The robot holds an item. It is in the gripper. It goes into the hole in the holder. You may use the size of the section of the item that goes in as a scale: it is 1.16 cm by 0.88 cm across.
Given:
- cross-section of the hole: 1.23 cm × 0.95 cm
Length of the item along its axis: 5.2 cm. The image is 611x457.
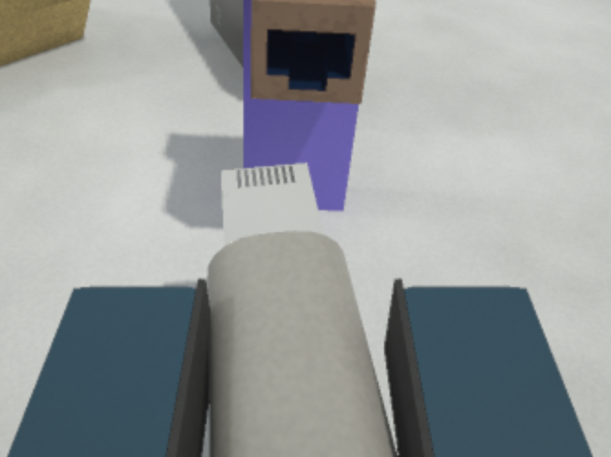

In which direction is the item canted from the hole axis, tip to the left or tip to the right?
Left

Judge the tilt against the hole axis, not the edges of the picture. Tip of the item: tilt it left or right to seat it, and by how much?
Right by 8°

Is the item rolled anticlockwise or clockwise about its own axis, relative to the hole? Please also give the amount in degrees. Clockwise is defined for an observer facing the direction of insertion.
3 degrees anticlockwise

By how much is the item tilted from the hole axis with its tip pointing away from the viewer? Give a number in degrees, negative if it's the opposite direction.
0

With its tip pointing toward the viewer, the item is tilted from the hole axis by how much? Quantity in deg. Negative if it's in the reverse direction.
0

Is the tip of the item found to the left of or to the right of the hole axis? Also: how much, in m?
0.0057 m left

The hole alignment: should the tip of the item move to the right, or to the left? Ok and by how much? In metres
0.0057 m right

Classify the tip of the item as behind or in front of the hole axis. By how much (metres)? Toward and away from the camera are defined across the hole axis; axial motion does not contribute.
0.0138 m behind

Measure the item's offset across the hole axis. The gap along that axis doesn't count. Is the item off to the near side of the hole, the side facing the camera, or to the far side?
far
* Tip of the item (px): (264, 183)
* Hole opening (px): (309, 55)
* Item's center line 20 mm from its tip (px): (281, 302)
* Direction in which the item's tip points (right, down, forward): [-0.14, -0.61, 0.78]
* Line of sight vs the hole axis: 28 degrees
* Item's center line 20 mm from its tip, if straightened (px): (256, 302)
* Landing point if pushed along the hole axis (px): (268, 132)
